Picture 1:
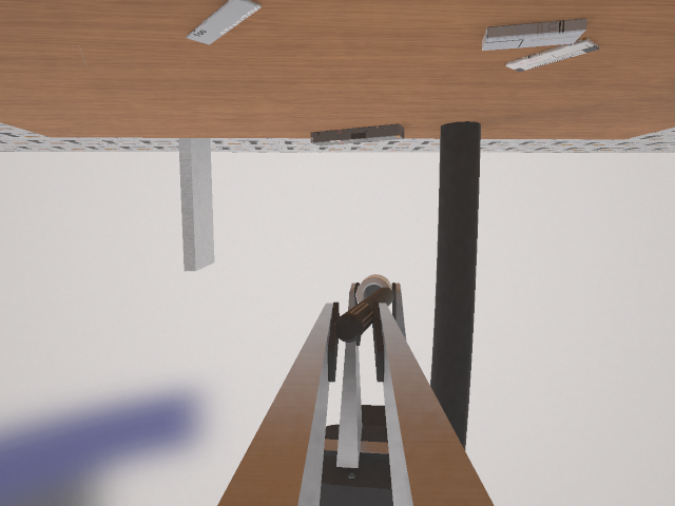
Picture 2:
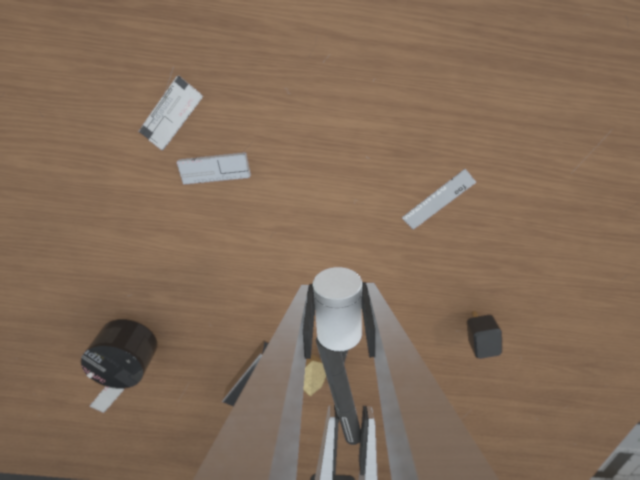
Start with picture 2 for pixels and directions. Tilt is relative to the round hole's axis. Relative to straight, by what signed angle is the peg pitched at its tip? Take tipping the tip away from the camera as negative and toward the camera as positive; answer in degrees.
-2°

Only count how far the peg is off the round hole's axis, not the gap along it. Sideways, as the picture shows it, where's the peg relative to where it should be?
Too far left

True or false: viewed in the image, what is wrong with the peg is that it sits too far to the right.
False

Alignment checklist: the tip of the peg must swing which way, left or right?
right

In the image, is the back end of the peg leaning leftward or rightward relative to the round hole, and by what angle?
Rightward, 9°

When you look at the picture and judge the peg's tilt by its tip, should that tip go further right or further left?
The tip should go further right.
